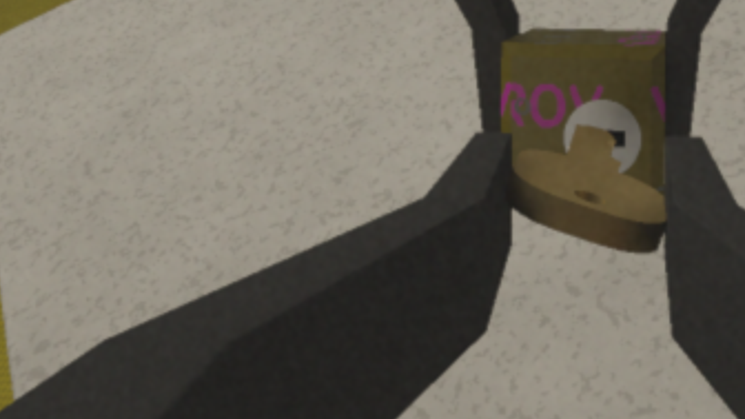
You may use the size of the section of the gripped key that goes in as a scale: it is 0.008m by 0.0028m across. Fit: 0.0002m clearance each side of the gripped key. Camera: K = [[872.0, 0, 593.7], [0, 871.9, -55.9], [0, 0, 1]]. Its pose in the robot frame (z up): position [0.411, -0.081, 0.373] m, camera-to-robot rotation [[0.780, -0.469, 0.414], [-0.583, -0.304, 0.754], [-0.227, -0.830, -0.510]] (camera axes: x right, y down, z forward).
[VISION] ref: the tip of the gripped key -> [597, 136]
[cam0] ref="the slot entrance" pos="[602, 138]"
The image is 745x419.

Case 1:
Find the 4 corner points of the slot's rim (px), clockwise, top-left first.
[579, 129], [625, 130], [625, 147], [579, 146]

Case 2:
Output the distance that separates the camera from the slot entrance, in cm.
16.2 cm

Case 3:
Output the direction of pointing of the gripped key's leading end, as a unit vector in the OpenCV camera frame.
[0.04, 0.01, 1.00]

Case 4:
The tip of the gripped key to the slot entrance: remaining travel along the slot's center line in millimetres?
Hard to tell when looking along the axis: probably 0 to 12 mm. A side view would help.

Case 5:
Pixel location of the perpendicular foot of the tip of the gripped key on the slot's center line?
[596, 150]

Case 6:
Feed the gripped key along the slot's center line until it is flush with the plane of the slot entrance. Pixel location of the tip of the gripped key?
[603, 124]

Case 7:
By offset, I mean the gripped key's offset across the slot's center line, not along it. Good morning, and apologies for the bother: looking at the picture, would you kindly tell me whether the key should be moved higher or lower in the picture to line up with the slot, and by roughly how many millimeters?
Lower, by 2.5 mm

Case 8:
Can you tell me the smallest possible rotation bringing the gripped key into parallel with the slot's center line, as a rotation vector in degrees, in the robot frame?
[-2, -1, -3]

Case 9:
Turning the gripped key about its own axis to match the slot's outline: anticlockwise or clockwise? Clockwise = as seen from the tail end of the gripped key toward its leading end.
anticlockwise

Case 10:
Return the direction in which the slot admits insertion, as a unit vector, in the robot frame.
[0.49, 0.68, -0.54]

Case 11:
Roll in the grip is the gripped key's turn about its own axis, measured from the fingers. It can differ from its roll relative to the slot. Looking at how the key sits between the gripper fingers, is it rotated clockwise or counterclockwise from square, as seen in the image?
Clockwise

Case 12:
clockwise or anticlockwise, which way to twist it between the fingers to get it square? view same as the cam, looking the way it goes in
anticlockwise

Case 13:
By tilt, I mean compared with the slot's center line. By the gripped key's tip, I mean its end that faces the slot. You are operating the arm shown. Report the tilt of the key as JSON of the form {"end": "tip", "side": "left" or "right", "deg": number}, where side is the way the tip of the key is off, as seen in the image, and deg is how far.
{"end": "tip", "side": "left", "deg": 4}

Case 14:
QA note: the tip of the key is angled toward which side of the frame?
Left

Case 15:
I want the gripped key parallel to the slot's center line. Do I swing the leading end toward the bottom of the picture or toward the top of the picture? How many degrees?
0 degrees
